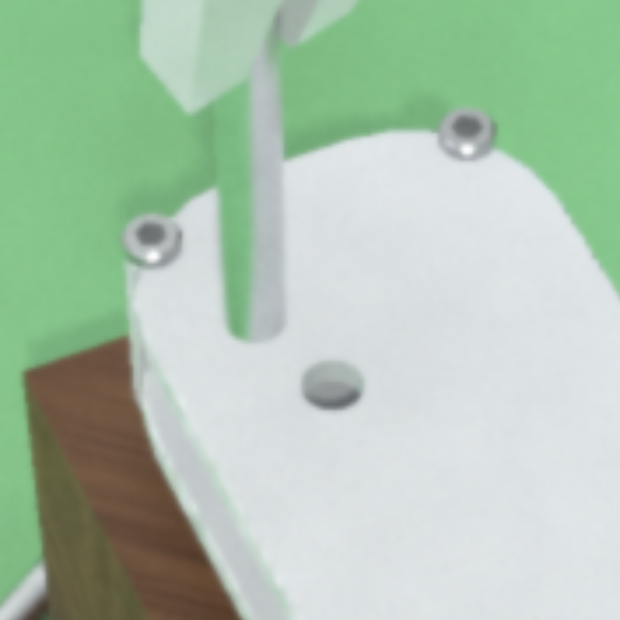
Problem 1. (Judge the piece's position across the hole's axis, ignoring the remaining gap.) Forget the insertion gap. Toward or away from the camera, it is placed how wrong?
Too far away from the camera

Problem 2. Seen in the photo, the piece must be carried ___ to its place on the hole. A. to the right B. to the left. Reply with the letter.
A

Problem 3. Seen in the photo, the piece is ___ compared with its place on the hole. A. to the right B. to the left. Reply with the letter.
B

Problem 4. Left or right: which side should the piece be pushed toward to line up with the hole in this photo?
right
